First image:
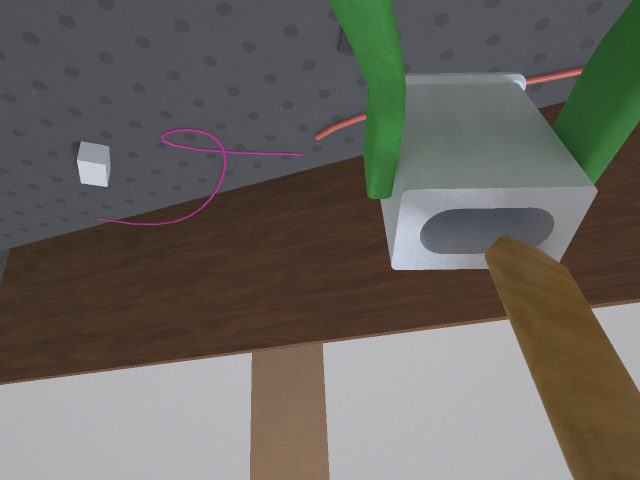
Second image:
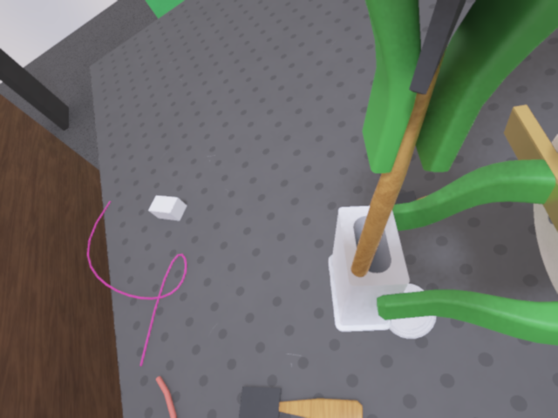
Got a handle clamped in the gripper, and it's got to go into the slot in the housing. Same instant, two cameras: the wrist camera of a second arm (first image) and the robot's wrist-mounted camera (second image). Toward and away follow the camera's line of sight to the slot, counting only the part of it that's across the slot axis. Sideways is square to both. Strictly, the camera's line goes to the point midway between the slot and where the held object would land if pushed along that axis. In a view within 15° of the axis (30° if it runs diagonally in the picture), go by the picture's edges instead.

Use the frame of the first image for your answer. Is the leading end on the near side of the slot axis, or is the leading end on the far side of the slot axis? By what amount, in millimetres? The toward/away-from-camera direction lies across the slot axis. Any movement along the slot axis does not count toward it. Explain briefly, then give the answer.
The first image: leading end at (519, 248), slot at (486, 232)
The second image: leading end at (363, 260), slot at (371, 242)
Let g be the gap along the axis, d the offset away from the first image's camera, and s the offset to the right in the first image
s ≈ 3.8 mm
In the first image it looks 4.7 mm out along the axis: 0.74 g + 0.67 d - 0.02 s = 4.7
In the second image it looks -6.3 mm out along the axis: 0.54 g - 0.67 d - 0.51 s = -6.3
Solving: g = 0.3 mm, d = 6.8 mm
Answer: Far side, 6.8 mm
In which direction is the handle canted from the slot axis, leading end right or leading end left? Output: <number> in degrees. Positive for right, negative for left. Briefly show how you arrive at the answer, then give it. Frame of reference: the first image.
Leading end at (519, 248)
30 mm back along its center line: (601, 414)
If it were straight, that would be at (598, 418)
The difference has a component of 4.3 px right
At about 8.85 px/mm, that's 4.3 / 8.85 = 0.5 mm
Its back end leans asin(0.5 / 30) = 1° that way, so its leading end points left
Answer: -1
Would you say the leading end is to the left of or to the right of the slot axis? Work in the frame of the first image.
Right
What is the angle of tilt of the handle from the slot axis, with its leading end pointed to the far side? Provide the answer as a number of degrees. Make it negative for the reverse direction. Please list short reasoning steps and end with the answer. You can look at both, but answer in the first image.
Leading end at (519, 248)
30 mm back along its center line: (601, 414)
If it were straight, that would be at (598, 418)
The difference has a component of 3.3 px to the near side
At about 3.08 px/mm, that's 3.3 / 3.08 = 1.1 mm
Its back end leans asin(1.1 / 30) = 2° that way, so its leading end points to the far side
Answer: 2
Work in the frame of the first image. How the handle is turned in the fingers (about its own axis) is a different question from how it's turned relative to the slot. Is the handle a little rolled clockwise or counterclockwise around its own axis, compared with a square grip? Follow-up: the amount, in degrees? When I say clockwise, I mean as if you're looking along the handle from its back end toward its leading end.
Clockwise, 28 degrees
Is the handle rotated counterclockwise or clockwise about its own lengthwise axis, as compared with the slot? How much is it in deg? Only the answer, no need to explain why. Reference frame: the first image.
Clockwise, 28 degrees
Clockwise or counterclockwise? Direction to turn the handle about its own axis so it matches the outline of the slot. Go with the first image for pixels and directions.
Counterclockwise
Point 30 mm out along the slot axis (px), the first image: (555, 403)
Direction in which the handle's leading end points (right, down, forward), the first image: [0.00, -0.67, 0.74]
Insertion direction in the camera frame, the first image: [-0.01, -0.70, 0.71]
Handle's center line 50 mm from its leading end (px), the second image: (402, 149)
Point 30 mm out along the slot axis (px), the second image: (388, 185)
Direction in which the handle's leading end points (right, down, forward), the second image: [0.01, 0.60, 0.80]
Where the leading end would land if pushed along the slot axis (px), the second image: (363, 261)
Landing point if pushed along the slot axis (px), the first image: (518, 247)
